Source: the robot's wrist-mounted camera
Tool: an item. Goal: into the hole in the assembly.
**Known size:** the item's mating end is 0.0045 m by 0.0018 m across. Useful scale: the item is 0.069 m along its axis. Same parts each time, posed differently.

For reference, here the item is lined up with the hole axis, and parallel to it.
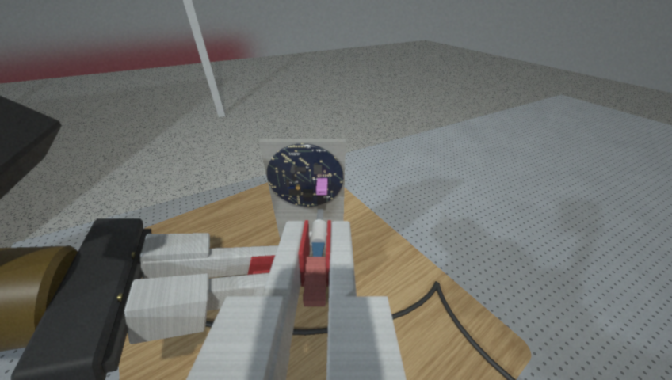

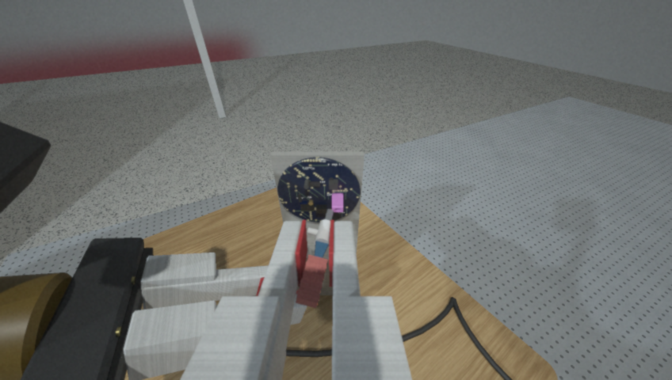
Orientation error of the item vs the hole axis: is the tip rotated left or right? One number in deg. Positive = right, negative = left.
9
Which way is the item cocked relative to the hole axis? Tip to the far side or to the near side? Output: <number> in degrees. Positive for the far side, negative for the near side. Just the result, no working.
0
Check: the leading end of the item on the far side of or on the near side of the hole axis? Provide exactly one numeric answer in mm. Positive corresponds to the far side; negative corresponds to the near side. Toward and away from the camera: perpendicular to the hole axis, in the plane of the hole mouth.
0.1
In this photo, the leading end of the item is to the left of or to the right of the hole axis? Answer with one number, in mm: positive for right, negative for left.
-5.1
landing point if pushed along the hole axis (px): [330, 209]
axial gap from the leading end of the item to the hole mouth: 0.5 mm

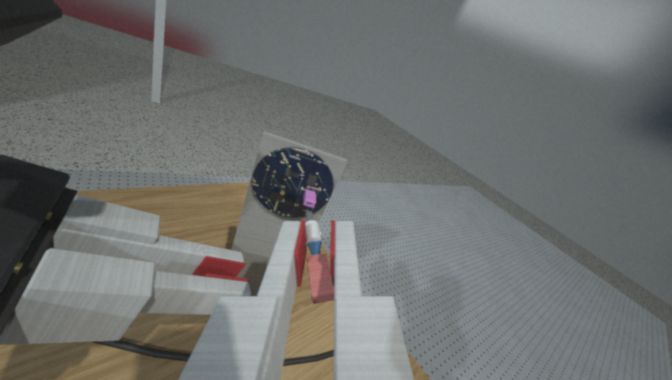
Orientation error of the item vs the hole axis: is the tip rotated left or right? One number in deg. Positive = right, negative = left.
-6
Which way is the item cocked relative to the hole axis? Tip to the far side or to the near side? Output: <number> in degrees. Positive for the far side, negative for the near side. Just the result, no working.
-3
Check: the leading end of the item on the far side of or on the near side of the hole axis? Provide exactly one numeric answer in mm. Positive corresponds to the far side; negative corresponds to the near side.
1.2
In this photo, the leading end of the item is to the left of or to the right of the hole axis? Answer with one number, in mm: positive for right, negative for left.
-0.4
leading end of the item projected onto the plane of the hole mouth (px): [309, 205]
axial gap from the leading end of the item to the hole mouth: 9.4 mm

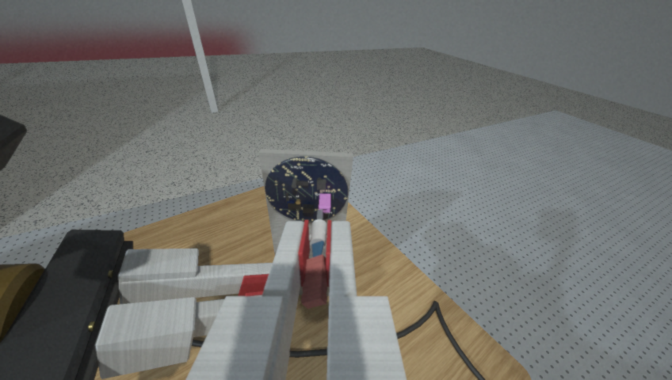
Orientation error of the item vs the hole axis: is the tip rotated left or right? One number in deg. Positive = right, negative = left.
0
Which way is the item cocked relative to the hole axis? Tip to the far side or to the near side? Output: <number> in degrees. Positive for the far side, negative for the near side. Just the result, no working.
0
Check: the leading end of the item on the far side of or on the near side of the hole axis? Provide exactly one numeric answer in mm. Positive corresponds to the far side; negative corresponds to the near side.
0.3
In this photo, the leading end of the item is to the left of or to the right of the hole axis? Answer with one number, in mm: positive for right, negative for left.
-3.0
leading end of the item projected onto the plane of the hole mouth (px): [320, 210]
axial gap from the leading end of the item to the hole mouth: 0.2 mm

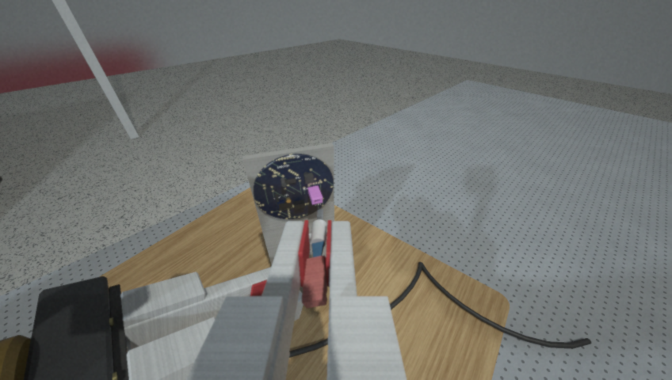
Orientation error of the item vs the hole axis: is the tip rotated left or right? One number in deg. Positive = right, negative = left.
16
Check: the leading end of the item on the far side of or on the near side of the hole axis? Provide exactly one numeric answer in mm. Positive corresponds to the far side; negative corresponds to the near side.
-1.3
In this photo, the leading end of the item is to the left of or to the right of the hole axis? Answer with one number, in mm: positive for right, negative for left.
-0.2
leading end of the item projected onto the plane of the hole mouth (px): [316, 200]
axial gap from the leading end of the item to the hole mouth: 11.7 mm

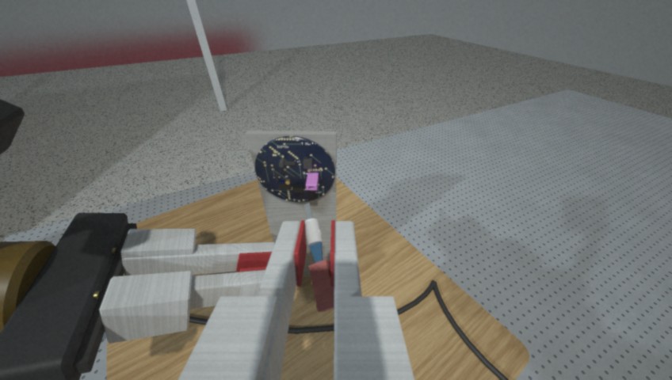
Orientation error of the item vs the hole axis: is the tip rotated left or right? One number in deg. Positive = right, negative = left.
-17
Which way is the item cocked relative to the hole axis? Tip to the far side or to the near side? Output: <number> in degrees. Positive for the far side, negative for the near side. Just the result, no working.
-15
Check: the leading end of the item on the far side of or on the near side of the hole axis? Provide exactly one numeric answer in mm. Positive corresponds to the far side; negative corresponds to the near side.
1.0
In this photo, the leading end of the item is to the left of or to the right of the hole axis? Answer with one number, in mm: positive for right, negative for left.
-1.7
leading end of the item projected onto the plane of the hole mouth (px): [309, 188]
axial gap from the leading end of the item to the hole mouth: 17.2 mm

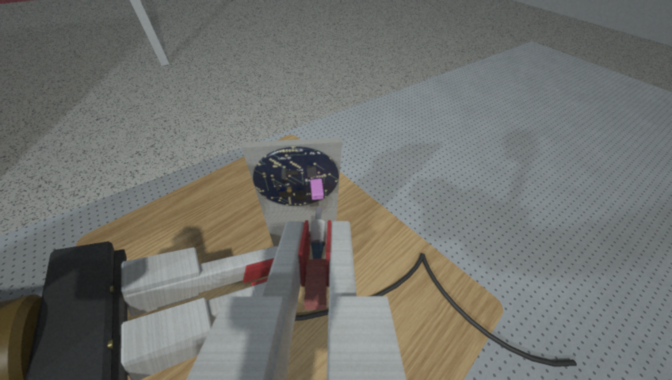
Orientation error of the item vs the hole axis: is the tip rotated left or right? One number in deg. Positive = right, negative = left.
6
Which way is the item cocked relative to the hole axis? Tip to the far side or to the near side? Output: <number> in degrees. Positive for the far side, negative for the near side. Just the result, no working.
7
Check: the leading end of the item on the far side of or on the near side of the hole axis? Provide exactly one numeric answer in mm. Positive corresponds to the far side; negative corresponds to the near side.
3.9
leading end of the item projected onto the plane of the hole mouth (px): [318, 200]
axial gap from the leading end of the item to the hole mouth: 6.9 mm

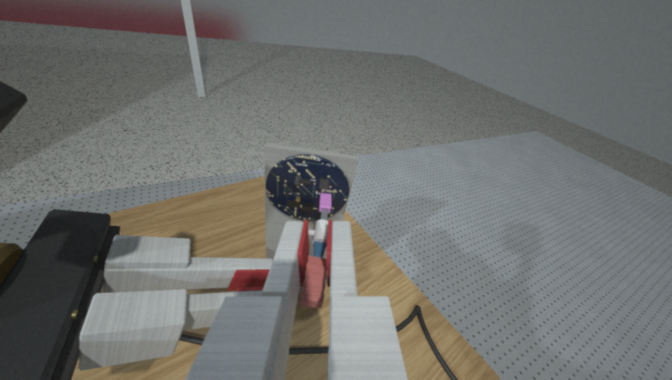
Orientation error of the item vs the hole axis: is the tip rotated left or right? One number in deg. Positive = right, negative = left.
4
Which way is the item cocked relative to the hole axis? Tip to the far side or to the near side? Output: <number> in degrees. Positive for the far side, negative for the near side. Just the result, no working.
-1
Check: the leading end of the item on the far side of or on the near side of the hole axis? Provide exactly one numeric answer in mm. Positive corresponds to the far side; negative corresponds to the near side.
-0.1
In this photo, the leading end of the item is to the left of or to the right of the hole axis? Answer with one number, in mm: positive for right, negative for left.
0.0
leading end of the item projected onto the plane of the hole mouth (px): [325, 209]
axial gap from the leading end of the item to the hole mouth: 0.3 mm
